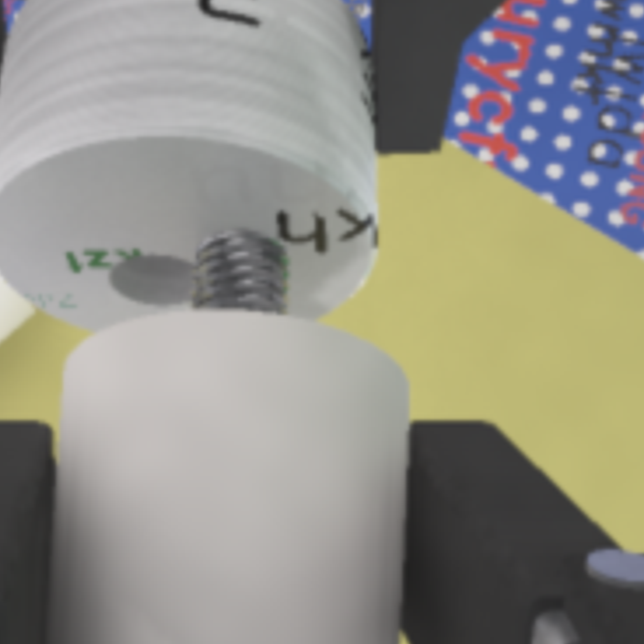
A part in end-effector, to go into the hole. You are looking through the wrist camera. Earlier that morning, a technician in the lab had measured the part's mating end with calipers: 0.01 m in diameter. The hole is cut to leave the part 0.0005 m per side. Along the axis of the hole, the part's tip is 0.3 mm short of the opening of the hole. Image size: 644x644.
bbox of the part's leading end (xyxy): [196, 228, 288, 276]
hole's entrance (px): (158, 281)

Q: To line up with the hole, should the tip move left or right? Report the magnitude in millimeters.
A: left, 8.8 mm

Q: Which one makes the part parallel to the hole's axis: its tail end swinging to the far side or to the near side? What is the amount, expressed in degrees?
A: near side, 1°
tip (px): (242, 253)
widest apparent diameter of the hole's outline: 99 px
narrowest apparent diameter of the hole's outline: 50 px
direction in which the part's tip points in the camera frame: [0.09, -0.89, 0.44]
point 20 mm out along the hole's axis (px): (145, 449)
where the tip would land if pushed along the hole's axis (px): (242, 251)

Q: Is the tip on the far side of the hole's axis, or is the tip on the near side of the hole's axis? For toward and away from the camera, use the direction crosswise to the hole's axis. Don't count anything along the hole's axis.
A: near side

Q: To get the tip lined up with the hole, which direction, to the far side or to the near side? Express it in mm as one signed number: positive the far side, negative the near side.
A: 7.0
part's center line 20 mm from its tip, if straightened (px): (236, 430)
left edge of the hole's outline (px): (108, 278)
